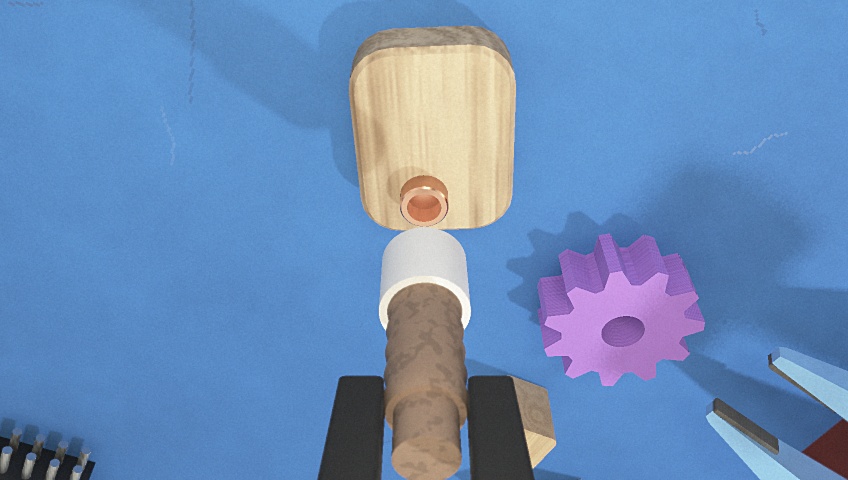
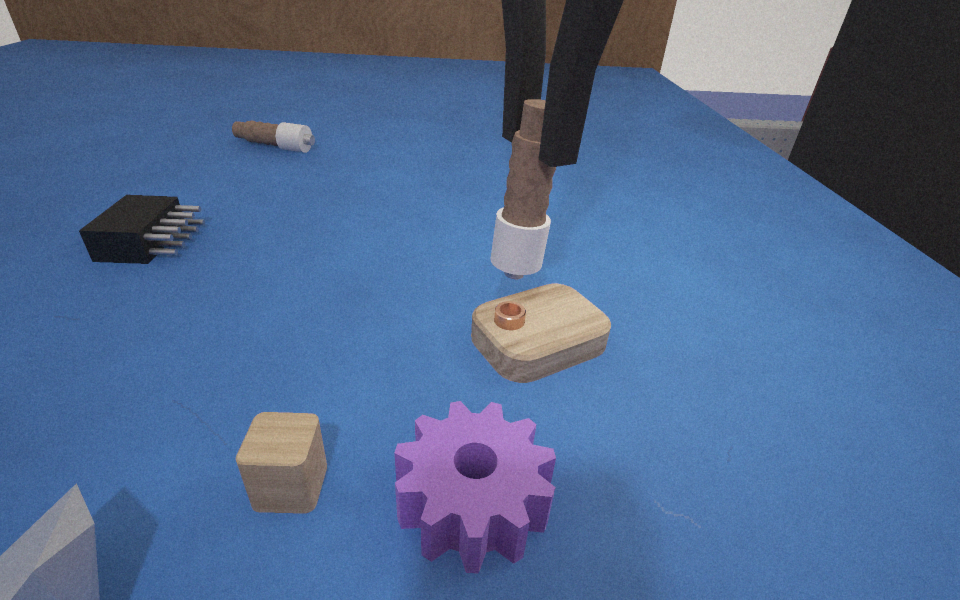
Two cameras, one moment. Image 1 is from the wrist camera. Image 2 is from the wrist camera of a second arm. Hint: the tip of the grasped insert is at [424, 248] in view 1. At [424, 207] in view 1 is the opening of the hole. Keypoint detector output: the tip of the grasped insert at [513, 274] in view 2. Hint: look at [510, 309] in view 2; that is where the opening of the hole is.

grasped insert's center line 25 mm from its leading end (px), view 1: [424, 316]
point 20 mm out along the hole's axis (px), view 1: [424, 257]
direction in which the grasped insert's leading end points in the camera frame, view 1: [-0.01, -0.56, 0.83]
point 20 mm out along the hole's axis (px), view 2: [515, 266]
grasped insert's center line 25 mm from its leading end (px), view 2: [524, 213]
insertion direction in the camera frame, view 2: [-0.05, 0.82, 0.57]
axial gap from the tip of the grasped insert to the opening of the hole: 17 mm
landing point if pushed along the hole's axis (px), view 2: [510, 309]
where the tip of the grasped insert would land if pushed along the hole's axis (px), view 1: [424, 208]

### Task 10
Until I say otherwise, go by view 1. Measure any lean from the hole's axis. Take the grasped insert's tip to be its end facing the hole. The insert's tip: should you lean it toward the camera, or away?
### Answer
toward

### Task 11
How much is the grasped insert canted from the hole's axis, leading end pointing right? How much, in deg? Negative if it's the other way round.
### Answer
-0.5

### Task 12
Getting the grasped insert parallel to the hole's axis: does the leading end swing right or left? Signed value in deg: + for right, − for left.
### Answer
0.5

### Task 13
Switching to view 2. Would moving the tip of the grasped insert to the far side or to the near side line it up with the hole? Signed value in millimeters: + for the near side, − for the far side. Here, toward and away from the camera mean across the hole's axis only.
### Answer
0

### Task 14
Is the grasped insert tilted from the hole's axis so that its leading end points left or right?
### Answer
left

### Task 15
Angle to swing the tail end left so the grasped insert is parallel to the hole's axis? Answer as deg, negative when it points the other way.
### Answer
3.2
